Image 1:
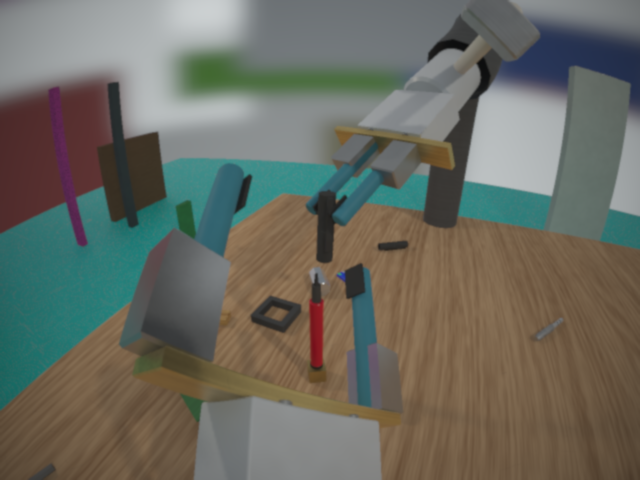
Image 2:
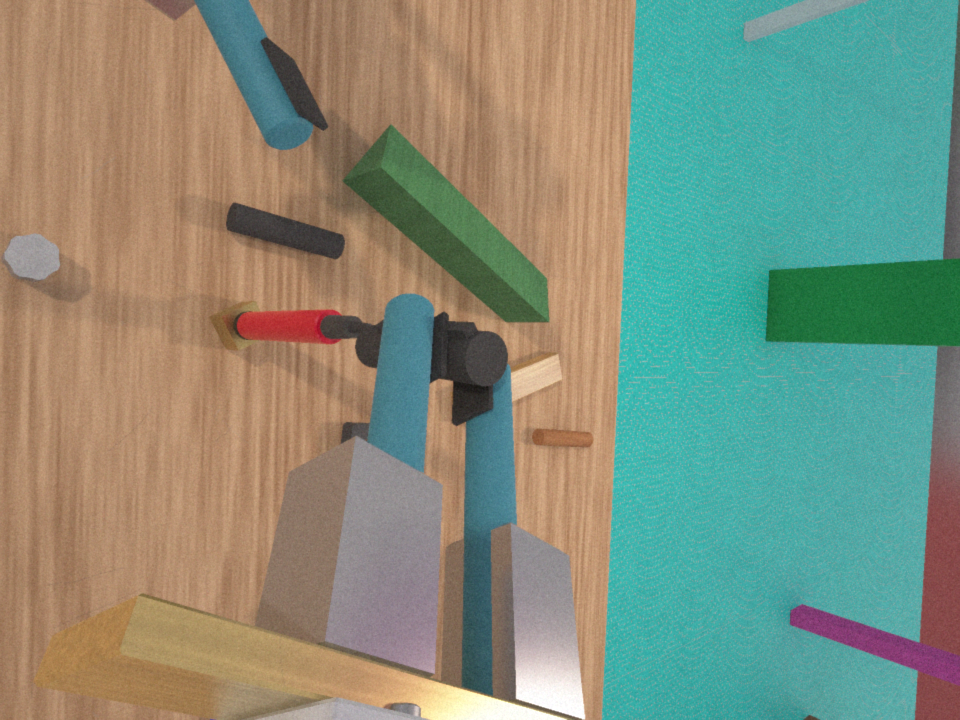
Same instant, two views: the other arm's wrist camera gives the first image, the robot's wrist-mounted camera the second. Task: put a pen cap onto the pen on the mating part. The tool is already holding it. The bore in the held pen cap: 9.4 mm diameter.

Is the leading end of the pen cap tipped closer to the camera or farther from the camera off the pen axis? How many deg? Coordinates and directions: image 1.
1° closer
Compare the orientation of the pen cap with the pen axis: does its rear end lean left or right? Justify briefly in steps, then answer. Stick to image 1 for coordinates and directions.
Leading end at (324,259)
50 mm back along its center line: (327,194)
If it were straight, that would be at (325,195)
The difference has a component of 2.4 px right
At about 1.47 px/mm, that's 2.4 / 1.47 = 1.6 mm
Its rear end leans asin(1.6 / 50) = 2° that way, so its leading end points left
=> Right
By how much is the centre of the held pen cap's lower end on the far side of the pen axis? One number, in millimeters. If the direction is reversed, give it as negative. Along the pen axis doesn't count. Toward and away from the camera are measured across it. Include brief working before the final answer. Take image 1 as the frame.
Image 1: leading end at (324,259), pen at (316,273)
Image 2: leading end at (374,346), pen at (369,327)
Let g be the gap along the axis, d the offset away from image 1's camera, and s the offset to the right in image 1
s ≈ 5.9 mm
In image 1 it looks 10.7 mm out along the axis: 0.85 g + 0.53 d - 0.01 s = 10.7
In image 2 it looks 5.4 mm across the axis (down is positive): 0.95 d + 0.3 s = 5.4
Solving: g = 10.3 mm, d = 3.8 mm
=> 3.8
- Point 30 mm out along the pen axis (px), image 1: (316,237)
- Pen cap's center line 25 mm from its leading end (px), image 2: (422,351)
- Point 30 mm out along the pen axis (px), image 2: (427,328)
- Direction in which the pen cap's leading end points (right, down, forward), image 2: [-0.63, -0.07, 0.78]
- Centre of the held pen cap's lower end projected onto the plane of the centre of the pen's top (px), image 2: (356,345)
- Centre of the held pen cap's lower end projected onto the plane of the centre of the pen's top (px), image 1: (324,271)
